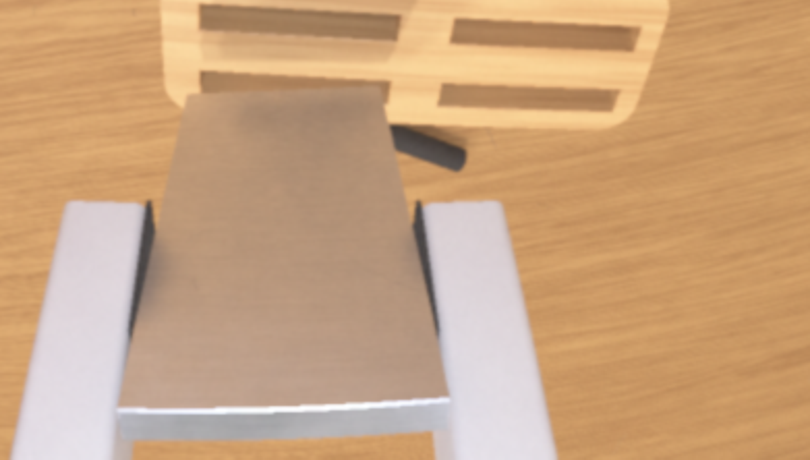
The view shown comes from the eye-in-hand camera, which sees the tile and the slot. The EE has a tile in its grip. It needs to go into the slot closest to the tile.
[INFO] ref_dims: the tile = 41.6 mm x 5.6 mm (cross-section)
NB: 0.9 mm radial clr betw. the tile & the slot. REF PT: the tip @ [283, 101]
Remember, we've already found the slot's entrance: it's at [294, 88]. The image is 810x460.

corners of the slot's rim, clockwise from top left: [199, 70], [391, 81], [387, 104], [200, 94]
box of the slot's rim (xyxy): [199, 70, 391, 104]
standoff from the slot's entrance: 10.5 mm
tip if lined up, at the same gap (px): [293, 120]
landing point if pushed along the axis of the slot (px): [285, 69]
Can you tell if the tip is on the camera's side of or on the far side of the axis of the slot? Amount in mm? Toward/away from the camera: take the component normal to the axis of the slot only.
camera's side, 5.6 mm
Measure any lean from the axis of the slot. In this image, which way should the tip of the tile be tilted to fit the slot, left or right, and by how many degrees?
Right, 2 degrees
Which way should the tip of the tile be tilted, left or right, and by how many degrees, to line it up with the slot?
Right, 2 degrees
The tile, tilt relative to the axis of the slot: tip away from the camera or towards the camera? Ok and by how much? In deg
away, 19 deg
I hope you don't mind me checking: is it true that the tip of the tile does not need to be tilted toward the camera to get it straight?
No
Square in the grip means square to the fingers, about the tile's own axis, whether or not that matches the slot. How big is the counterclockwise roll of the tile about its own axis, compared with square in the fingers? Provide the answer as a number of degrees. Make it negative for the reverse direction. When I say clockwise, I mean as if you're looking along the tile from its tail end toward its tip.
3
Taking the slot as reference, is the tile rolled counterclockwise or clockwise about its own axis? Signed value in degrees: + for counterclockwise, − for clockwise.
5
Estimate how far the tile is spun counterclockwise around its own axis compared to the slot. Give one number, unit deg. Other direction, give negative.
5
